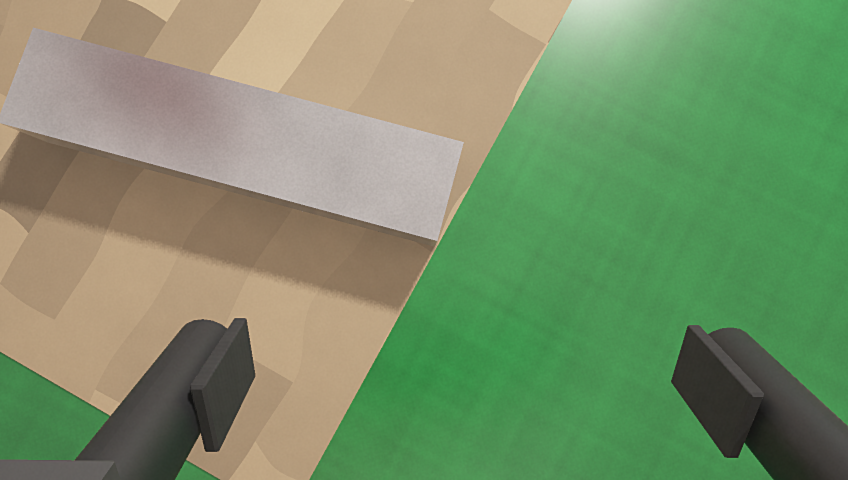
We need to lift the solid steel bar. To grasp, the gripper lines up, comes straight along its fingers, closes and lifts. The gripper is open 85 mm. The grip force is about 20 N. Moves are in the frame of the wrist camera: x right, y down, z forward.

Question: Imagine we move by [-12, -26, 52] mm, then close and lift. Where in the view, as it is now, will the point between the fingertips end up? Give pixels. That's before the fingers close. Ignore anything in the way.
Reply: [414, 226]

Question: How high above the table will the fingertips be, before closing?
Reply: 17 mm

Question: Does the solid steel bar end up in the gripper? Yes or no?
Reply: No

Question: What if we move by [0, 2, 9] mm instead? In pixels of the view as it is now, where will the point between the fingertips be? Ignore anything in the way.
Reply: [462, 350]

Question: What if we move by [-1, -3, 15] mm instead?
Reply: [454, 320]

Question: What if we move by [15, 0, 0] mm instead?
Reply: [543, 350]
